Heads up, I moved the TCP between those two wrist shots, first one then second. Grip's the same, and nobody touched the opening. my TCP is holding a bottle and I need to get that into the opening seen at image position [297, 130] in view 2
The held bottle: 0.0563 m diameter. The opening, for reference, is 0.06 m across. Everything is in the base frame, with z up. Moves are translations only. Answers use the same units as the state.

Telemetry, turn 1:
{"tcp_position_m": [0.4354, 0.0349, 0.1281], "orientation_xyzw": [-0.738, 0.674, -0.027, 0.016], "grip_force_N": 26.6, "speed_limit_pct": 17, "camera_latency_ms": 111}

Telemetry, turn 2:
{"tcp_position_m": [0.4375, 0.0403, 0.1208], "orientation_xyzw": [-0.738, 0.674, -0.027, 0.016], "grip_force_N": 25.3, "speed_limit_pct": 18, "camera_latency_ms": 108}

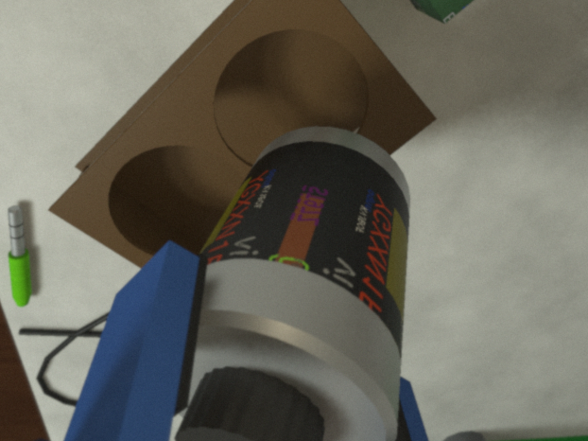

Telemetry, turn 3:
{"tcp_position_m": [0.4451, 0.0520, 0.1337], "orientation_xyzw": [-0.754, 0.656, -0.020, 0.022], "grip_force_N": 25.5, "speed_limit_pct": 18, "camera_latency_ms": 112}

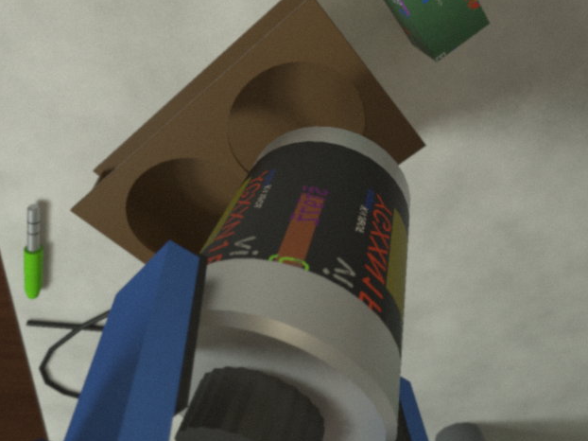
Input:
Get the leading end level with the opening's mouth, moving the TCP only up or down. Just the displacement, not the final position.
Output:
[0.0000, 0.0000, -0.0396]
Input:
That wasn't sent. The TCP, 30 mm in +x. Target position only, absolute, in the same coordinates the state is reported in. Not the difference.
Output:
[0.4751, 0.0520, 0.1337]
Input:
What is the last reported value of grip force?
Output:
25.5 N
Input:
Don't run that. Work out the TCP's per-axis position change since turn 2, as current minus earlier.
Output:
[0.0076, 0.0117, 0.0129]
